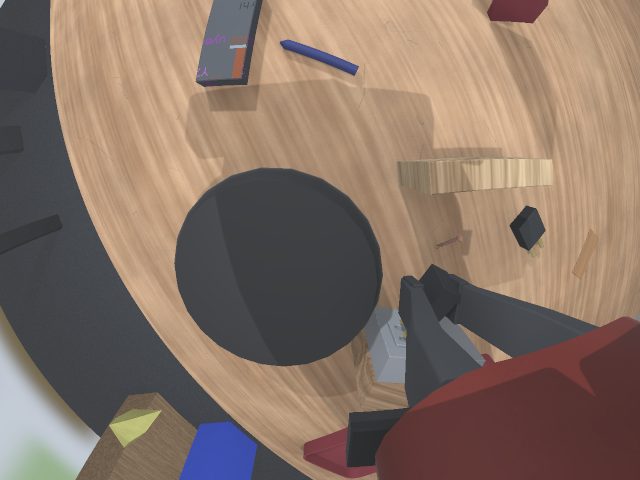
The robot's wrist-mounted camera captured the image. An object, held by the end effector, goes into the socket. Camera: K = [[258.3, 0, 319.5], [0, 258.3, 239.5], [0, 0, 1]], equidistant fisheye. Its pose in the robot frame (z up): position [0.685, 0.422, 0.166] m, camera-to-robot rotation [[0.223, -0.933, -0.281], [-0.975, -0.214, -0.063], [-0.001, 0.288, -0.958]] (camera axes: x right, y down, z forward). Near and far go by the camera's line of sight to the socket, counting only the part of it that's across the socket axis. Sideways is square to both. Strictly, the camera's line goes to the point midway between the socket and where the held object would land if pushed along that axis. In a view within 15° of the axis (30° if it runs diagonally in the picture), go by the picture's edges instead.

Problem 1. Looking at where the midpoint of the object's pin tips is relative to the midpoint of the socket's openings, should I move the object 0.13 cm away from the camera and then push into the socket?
Not yet. That move goes the wrong way. Swing the object's back end 16 degrees left and 2 degrees away from the camera, pivoting on its leading end. Turn it 2 degrees counterclockwise, as seen from its back end. Shift the object 0.13 cm toward the camera. Then slide it straight in.
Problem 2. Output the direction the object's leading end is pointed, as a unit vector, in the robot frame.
[-0.96, 0.22, -0.18]
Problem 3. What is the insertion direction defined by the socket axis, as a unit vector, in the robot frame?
[-1.00, 0.00, 0.00]
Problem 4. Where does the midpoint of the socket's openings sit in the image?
[401, 332]
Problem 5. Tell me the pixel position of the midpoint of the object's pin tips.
[404, 328]
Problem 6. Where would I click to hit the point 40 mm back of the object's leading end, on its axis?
[444, 281]
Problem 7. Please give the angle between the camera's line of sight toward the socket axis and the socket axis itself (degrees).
60 degrees
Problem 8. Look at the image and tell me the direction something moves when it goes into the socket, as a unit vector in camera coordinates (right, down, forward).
[-0.22, 0.93, 0.28]
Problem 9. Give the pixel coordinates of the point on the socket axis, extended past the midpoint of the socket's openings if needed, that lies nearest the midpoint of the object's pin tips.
[403, 329]
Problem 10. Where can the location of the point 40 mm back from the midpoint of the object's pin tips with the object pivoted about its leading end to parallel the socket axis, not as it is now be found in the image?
[428, 270]
